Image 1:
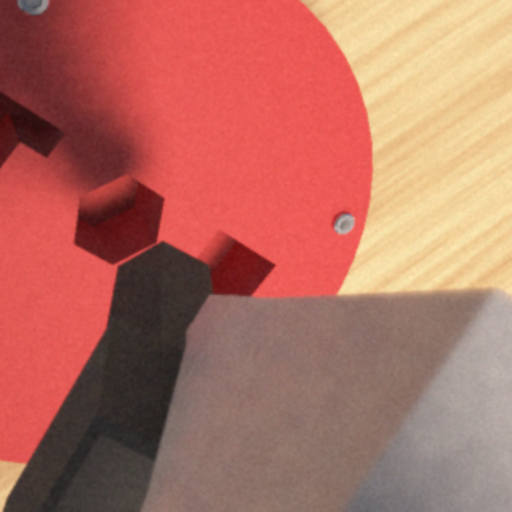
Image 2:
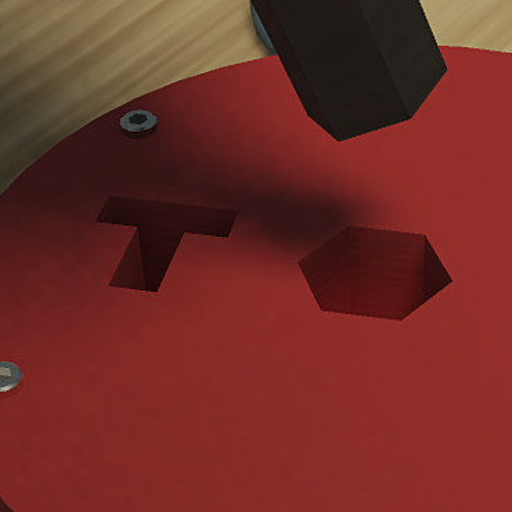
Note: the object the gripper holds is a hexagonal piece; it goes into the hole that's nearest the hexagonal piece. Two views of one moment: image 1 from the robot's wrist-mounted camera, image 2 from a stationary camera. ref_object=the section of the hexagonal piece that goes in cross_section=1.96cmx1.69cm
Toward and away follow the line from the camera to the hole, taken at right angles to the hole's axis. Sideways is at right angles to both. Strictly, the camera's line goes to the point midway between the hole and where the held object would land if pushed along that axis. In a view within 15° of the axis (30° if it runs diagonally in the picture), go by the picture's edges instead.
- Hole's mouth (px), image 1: [119, 220]
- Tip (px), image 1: [163, 290]
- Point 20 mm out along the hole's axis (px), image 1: [146, 267]
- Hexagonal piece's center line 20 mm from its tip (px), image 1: [162, 343]
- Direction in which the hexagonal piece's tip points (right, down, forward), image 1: [-0.01, -0.20, 0.98]
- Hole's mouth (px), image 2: [374, 271]
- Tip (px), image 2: [376, 93]
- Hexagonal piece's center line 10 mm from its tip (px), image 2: [347, 29]
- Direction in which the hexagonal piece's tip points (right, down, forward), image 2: [0.41, 0.66, 0.63]
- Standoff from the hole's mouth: 29.3 mm
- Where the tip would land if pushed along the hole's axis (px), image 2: [374, 267]
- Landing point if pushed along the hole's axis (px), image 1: [121, 217]
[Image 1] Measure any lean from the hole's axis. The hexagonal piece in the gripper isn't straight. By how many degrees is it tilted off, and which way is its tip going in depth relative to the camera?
18°, tip away from the camera
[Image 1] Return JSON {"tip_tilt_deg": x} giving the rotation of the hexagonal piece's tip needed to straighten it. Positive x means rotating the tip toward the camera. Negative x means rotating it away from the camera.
{"tip_tilt_deg": 18}
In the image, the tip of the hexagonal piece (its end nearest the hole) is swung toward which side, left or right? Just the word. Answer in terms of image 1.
right
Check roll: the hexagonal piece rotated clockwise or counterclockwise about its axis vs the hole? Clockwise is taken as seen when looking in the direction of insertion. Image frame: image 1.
Counterclockwise
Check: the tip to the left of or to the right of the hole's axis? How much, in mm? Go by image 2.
0.1 mm right
